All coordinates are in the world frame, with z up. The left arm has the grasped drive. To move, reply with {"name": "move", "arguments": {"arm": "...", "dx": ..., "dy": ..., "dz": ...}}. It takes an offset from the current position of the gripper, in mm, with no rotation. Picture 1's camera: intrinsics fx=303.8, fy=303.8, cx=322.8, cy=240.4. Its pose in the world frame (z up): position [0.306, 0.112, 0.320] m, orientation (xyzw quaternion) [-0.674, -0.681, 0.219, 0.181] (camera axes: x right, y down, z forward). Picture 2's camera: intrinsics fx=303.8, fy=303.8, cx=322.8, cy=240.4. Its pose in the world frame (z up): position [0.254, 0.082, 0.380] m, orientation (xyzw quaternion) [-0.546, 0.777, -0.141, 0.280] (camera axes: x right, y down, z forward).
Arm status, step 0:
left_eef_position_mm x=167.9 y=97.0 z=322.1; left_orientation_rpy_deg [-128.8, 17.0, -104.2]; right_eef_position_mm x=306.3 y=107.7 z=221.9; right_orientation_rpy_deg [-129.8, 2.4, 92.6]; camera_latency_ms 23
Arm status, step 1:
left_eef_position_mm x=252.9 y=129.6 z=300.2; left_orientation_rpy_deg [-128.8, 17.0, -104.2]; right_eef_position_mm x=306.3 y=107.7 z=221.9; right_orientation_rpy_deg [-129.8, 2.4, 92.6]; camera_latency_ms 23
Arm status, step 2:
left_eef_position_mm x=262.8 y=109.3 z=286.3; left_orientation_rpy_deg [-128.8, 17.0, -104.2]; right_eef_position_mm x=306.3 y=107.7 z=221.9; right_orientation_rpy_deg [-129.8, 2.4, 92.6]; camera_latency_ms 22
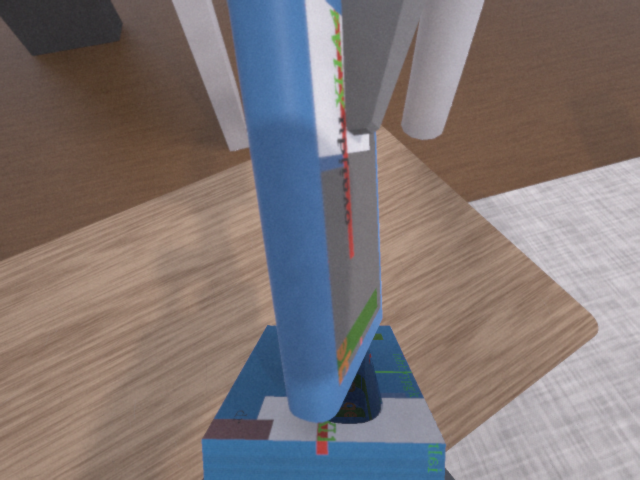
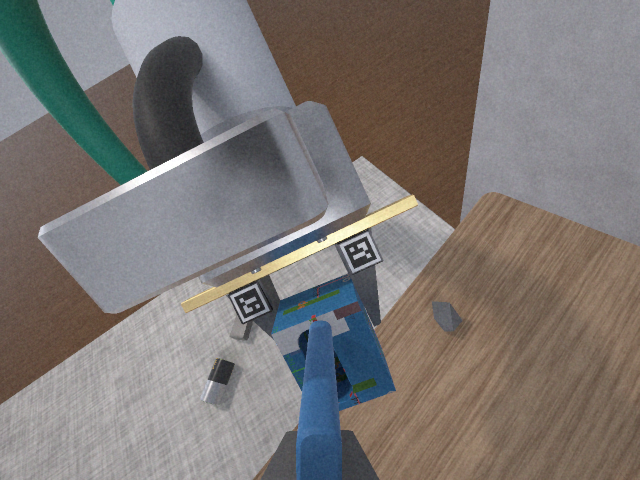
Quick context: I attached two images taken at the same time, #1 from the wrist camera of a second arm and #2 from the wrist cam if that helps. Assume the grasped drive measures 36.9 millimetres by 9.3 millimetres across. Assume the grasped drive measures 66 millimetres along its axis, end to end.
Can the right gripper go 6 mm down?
{"name": "move", "arguments": {"arm": "right", "dx": 0.0, "dy": 0.0, "dz": -6.0}}
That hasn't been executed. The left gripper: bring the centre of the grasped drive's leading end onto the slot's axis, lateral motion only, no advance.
{"name": "move", "arguments": {"arm": "left", "dx": -4.7, "dy": 0.1, "dz": -5.8}}
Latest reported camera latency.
22 ms
